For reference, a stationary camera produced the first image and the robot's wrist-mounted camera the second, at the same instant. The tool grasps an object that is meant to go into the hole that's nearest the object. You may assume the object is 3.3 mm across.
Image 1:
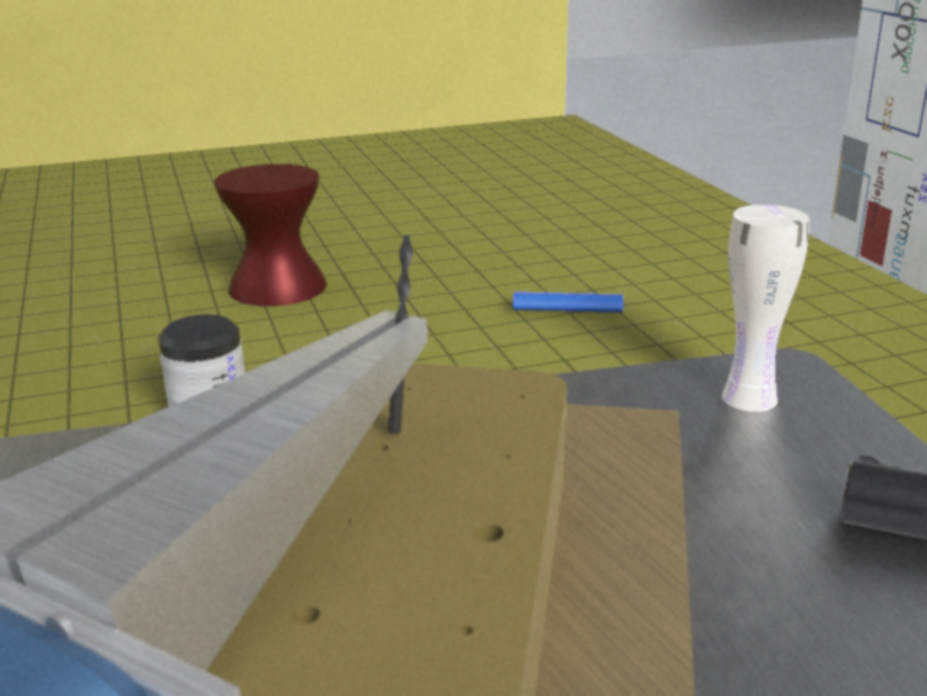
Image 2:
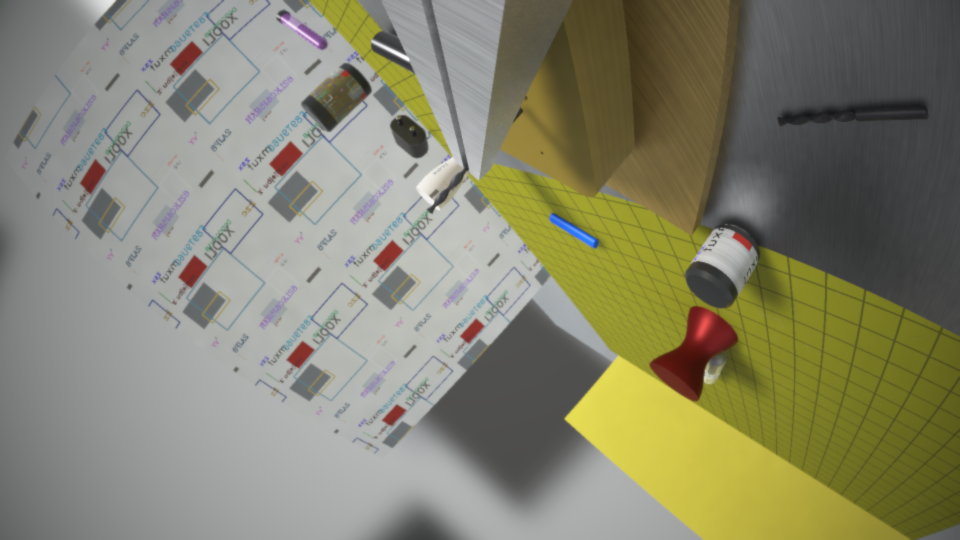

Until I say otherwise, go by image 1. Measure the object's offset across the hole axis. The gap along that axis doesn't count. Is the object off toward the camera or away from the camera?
away from the camera
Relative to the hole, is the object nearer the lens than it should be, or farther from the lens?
Farther
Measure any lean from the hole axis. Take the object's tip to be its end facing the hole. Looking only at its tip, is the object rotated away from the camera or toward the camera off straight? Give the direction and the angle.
Toward the camera, 8°
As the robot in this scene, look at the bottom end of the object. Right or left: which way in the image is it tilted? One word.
left
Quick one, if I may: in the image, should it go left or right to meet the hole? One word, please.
left
